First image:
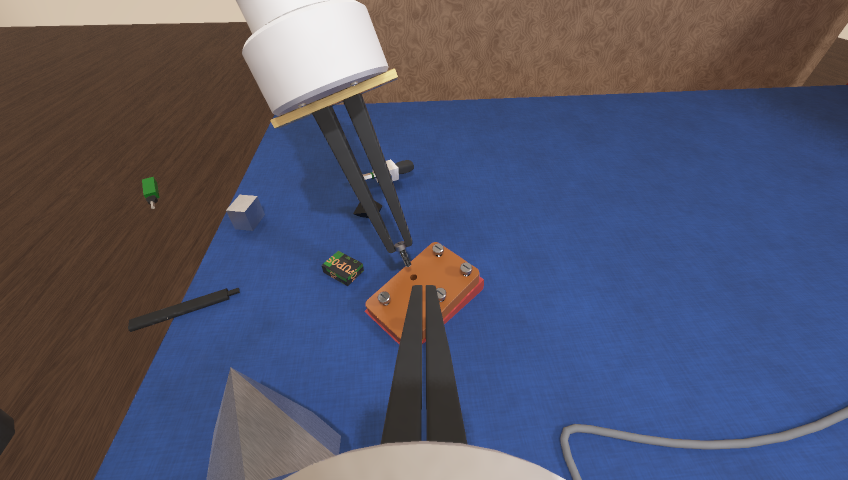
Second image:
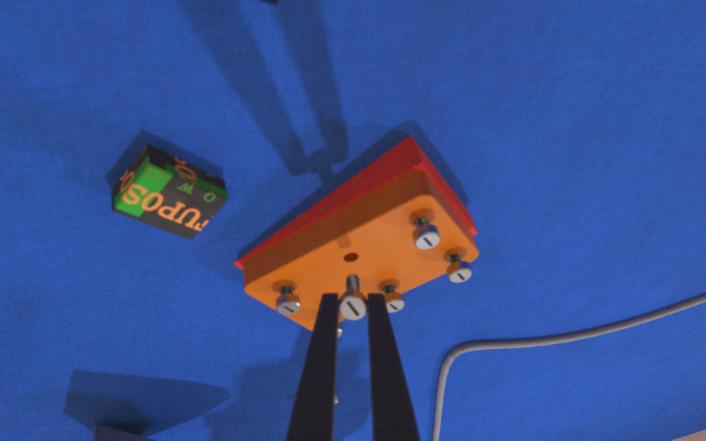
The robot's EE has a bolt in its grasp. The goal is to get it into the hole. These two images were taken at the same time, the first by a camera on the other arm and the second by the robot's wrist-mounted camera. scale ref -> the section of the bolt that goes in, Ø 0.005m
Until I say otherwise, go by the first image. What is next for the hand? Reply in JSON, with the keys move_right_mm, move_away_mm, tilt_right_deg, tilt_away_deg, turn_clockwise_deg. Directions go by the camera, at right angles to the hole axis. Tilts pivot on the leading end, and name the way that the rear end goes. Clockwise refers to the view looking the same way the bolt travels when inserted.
{"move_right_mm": 1.3, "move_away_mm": -3.6, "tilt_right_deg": 8, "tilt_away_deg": -29, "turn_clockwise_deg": 0}

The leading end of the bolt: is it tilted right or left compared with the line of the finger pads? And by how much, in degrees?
0 degrees
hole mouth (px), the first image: [413, 277]
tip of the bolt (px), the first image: [408, 265]
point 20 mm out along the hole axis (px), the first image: [409, 263]
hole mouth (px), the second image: [351, 257]
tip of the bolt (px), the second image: [353, 279]
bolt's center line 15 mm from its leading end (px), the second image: [353, 300]
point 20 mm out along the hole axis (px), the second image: [360, 302]
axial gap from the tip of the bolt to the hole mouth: 12.3 mm
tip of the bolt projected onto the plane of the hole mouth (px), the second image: [347, 252]
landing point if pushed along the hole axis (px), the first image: [411, 274]

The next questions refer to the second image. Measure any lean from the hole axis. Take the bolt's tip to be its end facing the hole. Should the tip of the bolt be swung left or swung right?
It should be swung left.

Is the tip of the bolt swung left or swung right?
It's swung right.
